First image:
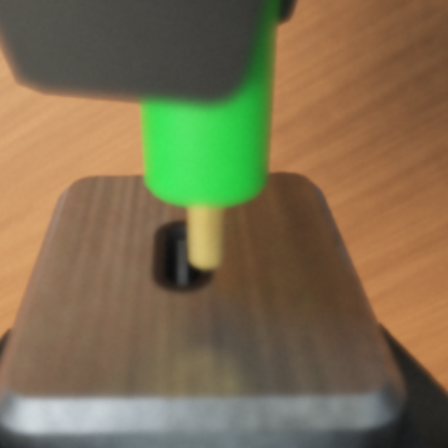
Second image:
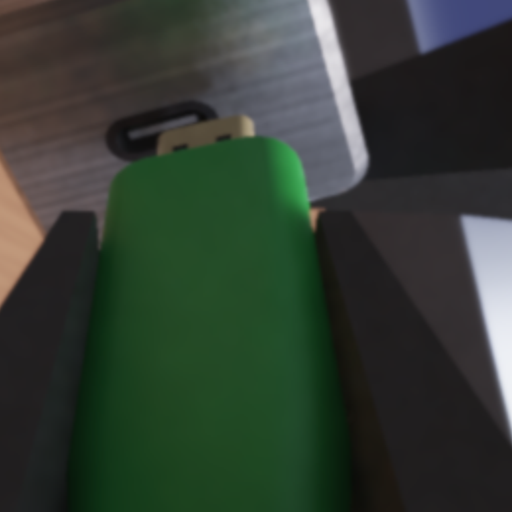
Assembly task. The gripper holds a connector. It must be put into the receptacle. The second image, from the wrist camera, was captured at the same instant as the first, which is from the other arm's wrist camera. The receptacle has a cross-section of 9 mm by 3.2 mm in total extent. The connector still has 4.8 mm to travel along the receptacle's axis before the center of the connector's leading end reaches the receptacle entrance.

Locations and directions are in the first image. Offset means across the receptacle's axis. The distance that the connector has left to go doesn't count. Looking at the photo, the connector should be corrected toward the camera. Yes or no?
No

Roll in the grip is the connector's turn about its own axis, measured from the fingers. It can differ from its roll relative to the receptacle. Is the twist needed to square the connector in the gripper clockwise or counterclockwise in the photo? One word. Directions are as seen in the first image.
clockwise

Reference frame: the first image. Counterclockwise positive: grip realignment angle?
-15°

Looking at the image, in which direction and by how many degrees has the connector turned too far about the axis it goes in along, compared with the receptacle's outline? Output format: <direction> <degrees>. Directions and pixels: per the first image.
clockwise 2

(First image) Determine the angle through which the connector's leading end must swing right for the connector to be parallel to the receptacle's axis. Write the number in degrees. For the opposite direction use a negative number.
0
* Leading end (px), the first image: [206, 237]
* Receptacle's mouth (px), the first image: [182, 253]
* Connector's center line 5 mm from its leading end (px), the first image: [206, 180]
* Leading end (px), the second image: [205, 132]
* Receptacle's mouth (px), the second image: [162, 132]
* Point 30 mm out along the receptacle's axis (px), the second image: [141, 416]
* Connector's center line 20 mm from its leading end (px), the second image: [207, 312]
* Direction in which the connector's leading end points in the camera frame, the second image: [0.00, -0.52, 0.85]
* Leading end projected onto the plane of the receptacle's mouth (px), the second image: [205, 102]
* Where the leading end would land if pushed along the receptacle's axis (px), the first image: [206, 287]
